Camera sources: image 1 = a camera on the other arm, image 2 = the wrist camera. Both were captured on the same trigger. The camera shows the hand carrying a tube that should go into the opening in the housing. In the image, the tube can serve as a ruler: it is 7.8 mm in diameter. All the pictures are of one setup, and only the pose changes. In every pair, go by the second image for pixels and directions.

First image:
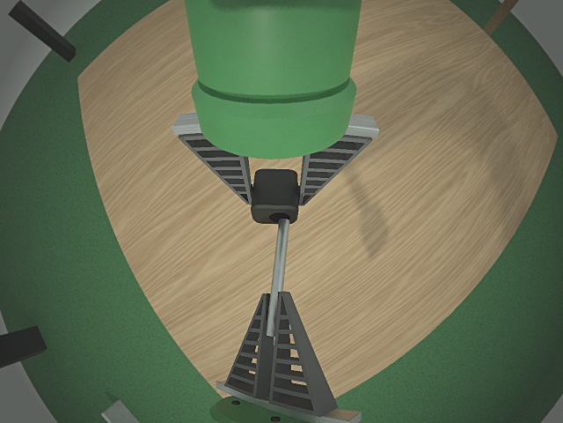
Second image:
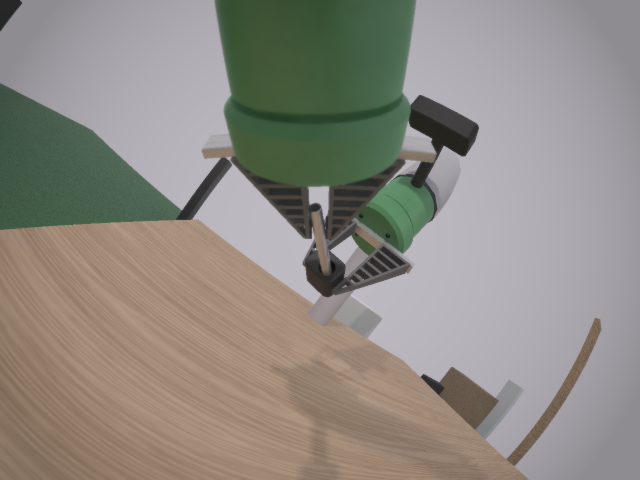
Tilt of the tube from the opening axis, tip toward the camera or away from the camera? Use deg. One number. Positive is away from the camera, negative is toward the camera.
0

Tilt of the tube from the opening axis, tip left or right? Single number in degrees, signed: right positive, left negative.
6

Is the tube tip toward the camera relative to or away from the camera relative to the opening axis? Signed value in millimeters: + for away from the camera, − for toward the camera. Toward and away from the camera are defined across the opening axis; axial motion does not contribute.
-4.7
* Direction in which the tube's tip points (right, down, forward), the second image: [0.11, 0.58, 0.81]
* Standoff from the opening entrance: 0.6 mm

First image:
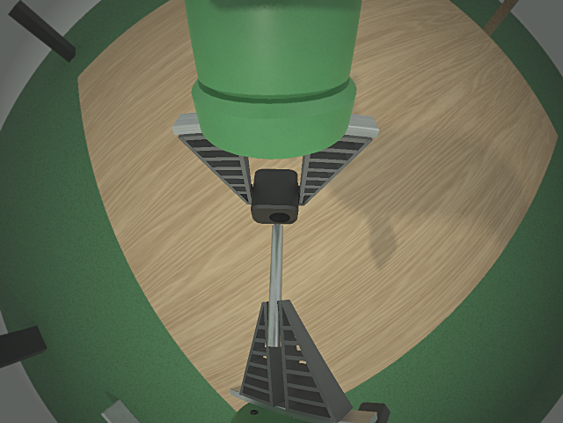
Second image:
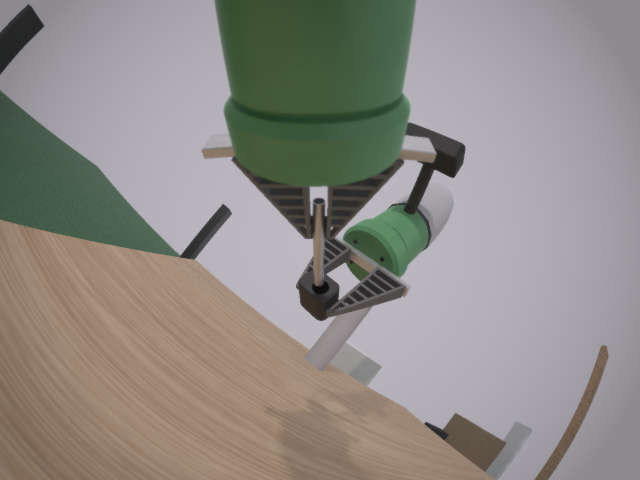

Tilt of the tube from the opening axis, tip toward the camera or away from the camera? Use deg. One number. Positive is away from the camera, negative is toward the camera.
0

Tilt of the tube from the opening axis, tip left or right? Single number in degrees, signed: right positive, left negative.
0

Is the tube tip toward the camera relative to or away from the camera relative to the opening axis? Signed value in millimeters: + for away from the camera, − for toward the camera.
0.2
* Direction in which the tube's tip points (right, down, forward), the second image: [-0.01, 0.73, 0.68]
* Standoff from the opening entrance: 6.2 mm
